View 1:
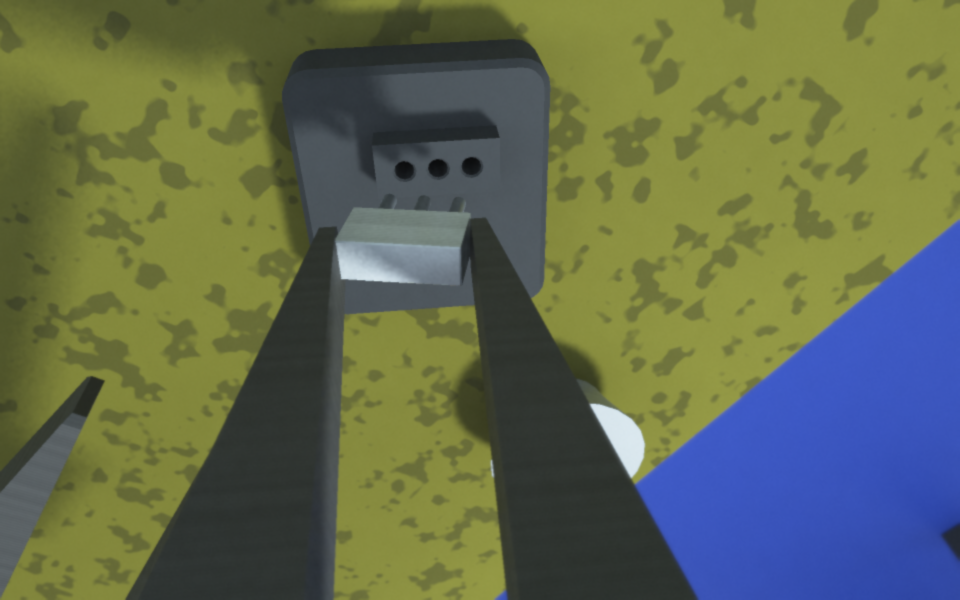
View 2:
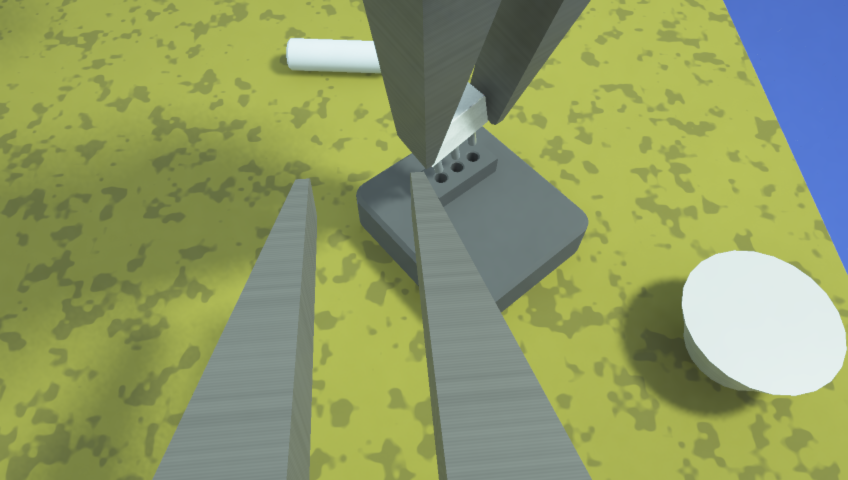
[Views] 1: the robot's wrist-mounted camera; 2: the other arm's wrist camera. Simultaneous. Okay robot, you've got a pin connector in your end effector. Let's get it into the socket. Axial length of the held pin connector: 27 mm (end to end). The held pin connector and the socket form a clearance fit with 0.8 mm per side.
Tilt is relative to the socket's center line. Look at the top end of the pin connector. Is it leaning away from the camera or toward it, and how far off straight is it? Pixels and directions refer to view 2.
Toward the camera, 9 degrees
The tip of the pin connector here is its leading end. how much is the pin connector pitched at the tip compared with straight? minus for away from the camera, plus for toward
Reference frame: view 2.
-9°
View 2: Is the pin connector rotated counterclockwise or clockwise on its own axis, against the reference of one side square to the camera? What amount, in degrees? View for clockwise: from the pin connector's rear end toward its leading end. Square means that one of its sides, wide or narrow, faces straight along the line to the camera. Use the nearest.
Counterclockwise, 31 deg
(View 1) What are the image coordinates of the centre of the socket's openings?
[438, 169]
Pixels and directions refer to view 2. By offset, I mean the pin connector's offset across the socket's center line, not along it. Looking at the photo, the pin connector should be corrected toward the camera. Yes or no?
No
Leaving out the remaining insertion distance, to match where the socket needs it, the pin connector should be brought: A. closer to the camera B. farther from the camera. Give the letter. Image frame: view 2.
B
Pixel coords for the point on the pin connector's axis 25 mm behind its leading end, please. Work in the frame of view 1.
[400, 259]
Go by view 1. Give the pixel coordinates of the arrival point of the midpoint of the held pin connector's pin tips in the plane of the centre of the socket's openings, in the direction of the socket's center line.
[423, 179]
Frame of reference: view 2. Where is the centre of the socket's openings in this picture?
[456, 166]
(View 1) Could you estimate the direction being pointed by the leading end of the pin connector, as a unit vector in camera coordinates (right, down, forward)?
[0.13, -0.58, 0.81]
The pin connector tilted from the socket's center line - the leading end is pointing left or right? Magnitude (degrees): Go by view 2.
Right, 9 deg
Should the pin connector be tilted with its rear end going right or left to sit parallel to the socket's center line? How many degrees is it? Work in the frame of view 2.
Right, 9 deg
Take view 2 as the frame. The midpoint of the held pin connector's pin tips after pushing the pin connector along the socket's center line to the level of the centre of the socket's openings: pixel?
[454, 175]
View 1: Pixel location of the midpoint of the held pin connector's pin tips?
[424, 201]
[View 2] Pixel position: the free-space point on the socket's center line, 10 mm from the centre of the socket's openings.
[458, 149]
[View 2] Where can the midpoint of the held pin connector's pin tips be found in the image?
[455, 156]
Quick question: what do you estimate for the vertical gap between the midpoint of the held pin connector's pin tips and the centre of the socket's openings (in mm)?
11.2 mm
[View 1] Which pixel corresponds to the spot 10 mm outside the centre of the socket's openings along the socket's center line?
[439, 188]
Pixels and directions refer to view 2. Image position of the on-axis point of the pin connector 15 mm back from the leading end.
[450, 132]
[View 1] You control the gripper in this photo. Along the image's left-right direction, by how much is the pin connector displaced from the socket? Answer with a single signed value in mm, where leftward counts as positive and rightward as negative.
+3.7 mm
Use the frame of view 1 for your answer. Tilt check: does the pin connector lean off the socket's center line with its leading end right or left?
Right
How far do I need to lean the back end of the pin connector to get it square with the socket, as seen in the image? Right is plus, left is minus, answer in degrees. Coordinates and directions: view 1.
13°
